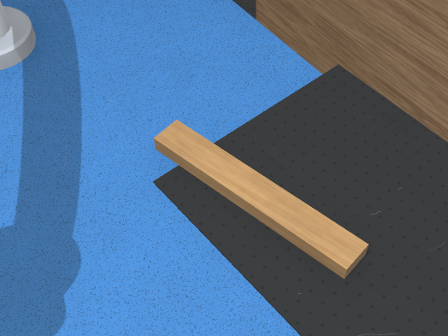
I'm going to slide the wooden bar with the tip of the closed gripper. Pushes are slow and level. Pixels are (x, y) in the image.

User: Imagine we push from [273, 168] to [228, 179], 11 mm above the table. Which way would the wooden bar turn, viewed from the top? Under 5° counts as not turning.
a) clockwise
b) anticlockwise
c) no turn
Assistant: b
